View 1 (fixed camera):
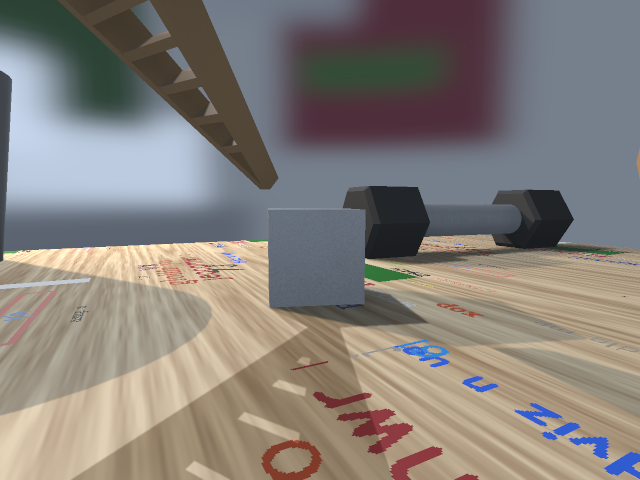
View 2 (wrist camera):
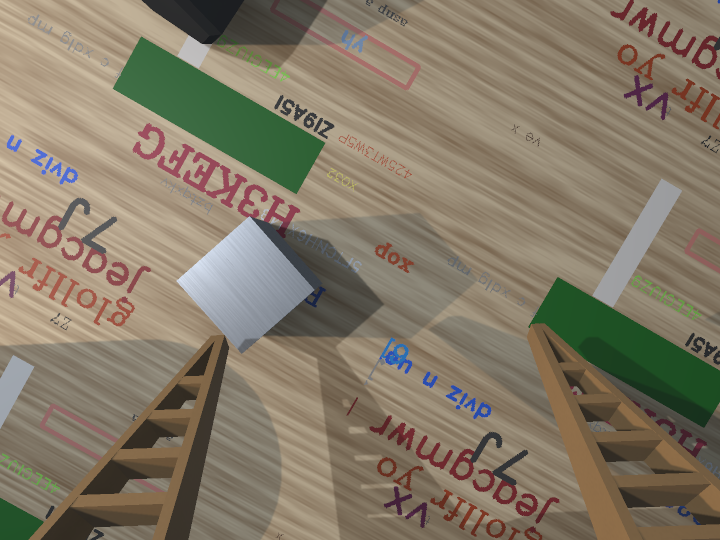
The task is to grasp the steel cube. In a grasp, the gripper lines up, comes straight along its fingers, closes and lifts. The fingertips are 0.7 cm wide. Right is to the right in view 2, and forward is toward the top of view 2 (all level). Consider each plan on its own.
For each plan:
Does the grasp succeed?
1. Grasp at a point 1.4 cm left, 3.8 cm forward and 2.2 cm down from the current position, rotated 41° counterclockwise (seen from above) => No
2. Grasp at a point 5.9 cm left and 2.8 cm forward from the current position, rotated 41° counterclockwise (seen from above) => No
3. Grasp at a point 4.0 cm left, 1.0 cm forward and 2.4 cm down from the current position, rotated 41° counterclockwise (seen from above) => Yes
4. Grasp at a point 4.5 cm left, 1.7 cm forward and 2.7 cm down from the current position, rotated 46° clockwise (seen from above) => Yes
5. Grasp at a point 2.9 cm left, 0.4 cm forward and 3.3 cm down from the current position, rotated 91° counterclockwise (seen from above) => No
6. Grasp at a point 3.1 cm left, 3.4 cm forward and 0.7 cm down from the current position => No
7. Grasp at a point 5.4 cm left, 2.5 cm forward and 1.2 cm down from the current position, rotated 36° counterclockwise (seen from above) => Yes
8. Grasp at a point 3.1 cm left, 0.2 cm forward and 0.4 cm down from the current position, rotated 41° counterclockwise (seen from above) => No
